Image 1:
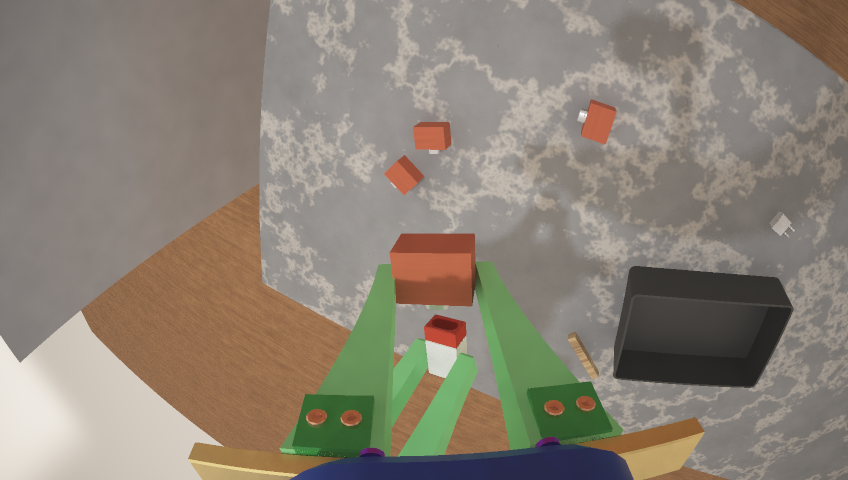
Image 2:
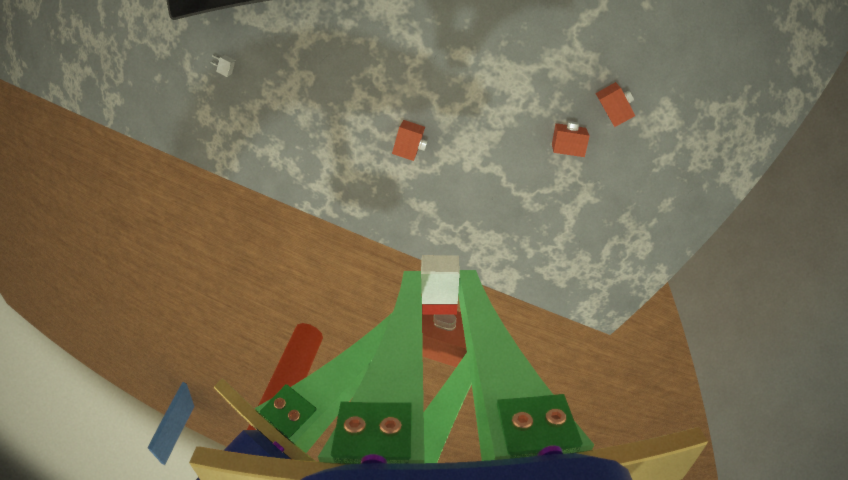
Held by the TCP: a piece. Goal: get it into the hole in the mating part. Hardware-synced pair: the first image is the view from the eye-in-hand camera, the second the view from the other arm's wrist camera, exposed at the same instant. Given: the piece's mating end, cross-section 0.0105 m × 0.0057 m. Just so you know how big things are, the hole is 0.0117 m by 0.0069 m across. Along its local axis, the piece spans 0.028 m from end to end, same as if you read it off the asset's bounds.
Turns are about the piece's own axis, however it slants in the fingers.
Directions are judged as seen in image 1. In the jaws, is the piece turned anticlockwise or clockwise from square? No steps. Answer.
Clockwise
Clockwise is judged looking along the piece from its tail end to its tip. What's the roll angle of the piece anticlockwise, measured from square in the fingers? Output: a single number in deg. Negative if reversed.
-13
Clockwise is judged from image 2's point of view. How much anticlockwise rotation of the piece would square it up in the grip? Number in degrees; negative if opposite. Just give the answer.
-13
